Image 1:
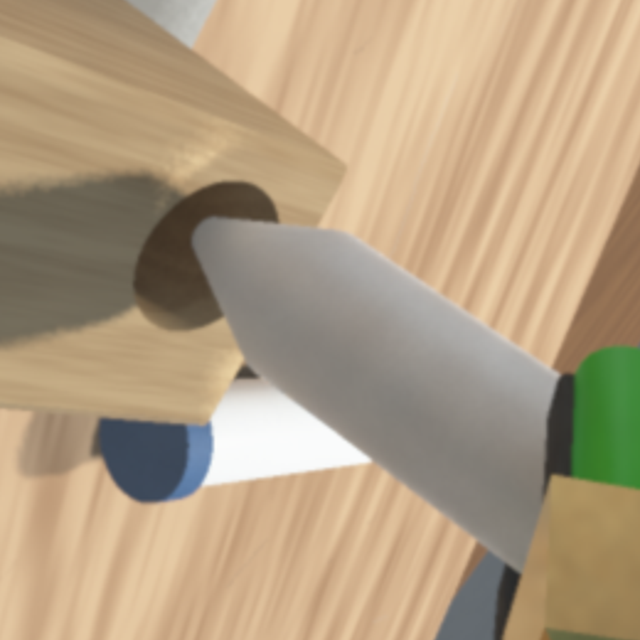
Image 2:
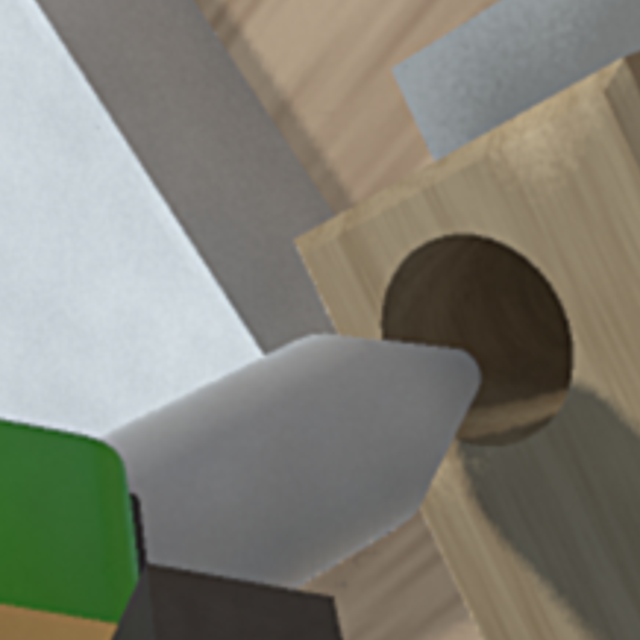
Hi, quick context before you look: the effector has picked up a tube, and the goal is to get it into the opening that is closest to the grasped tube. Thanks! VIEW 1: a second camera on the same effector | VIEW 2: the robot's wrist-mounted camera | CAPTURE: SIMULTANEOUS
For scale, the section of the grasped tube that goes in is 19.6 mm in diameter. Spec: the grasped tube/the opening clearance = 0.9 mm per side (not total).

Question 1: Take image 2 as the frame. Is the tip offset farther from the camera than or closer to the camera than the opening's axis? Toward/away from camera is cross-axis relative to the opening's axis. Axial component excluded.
Farther
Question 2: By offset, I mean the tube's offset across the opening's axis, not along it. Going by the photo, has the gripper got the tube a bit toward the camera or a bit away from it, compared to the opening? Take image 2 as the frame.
A bit away from the camera, 3 mm.
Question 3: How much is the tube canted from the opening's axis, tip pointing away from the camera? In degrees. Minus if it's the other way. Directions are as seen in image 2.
-3
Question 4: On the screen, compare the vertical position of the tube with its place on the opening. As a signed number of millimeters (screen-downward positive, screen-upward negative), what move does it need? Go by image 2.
-2 mm
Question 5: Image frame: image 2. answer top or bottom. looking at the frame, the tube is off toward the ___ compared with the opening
bottom
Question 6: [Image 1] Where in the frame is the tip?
(208, 235)
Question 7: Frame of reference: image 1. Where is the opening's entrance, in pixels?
(209, 257)
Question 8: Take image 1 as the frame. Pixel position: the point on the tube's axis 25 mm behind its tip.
(350, 336)
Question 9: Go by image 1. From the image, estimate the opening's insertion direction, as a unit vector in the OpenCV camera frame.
[-0.74, -0.57, 0.35]
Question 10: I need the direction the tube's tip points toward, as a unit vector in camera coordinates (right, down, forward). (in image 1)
[-0.77, -0.53, 0.37]
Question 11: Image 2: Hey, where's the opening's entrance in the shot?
(473, 342)
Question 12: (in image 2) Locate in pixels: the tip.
(458, 373)
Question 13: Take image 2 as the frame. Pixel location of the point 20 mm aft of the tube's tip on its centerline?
(328, 444)
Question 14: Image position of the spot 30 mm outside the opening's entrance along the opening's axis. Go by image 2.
(280, 443)
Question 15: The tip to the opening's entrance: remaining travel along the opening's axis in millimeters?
0 mm
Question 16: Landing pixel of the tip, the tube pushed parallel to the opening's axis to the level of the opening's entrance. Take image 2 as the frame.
(460, 372)
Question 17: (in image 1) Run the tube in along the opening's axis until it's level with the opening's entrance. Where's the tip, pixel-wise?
(207, 234)
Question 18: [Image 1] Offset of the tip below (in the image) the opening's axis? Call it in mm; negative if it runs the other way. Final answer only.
-2
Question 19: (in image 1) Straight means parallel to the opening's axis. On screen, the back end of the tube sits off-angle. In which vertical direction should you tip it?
Down
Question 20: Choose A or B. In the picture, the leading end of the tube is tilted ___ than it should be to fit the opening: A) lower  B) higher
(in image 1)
A
